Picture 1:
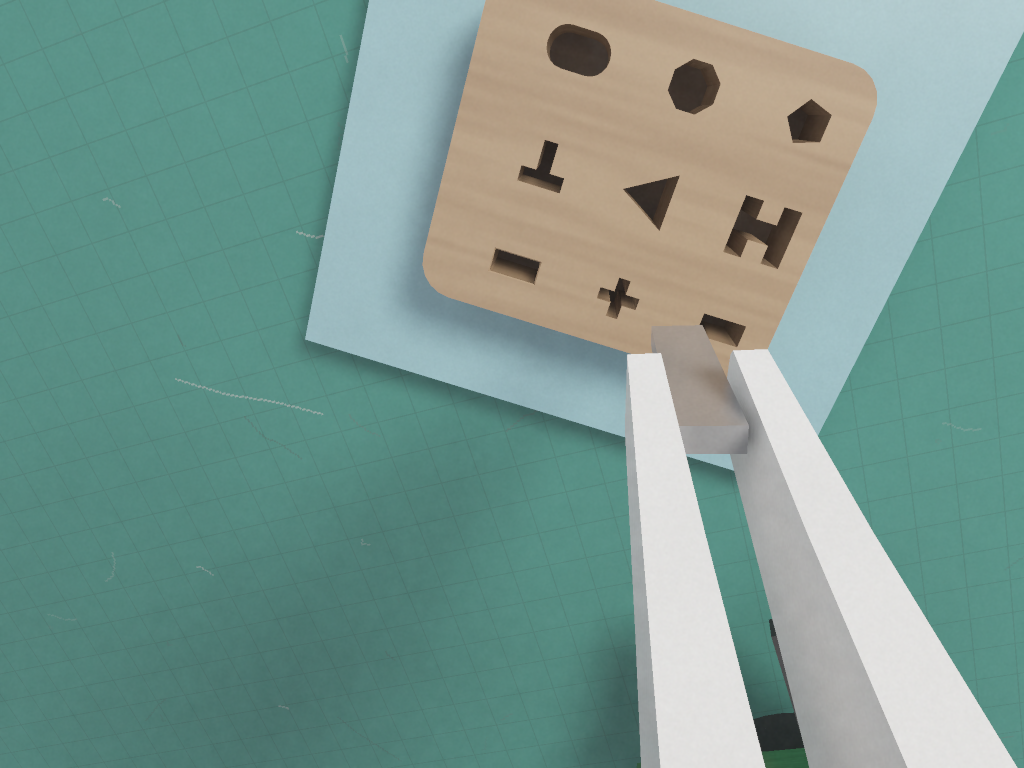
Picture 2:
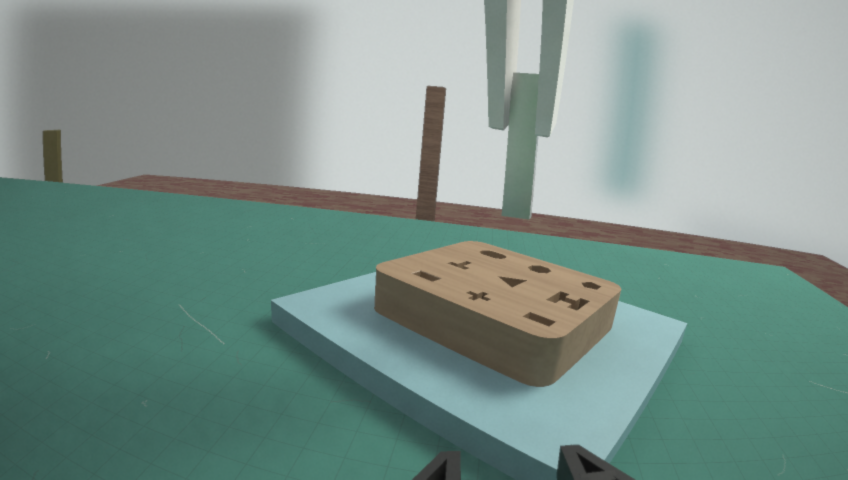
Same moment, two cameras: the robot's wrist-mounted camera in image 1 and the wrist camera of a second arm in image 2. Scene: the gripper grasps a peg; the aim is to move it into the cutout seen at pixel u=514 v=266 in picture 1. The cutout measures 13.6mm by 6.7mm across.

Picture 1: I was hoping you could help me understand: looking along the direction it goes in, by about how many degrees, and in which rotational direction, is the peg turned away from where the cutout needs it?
20° counterclockwise
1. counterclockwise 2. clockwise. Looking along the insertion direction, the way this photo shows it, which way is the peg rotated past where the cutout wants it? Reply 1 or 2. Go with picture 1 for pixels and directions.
1
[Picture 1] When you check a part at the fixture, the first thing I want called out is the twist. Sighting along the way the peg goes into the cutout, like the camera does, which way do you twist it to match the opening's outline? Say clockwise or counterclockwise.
clockwise
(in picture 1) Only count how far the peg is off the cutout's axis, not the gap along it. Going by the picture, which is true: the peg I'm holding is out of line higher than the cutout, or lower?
lower
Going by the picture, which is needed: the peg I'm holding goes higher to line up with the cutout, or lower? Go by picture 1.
higher
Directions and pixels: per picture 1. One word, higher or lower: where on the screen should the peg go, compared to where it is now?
higher
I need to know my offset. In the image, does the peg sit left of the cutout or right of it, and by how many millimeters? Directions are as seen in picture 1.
Right of it, 42.4 mm
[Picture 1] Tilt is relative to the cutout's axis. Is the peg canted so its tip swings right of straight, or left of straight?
Right
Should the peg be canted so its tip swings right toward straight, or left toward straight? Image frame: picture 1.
Left
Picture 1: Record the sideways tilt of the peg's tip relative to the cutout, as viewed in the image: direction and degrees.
Right, 2°
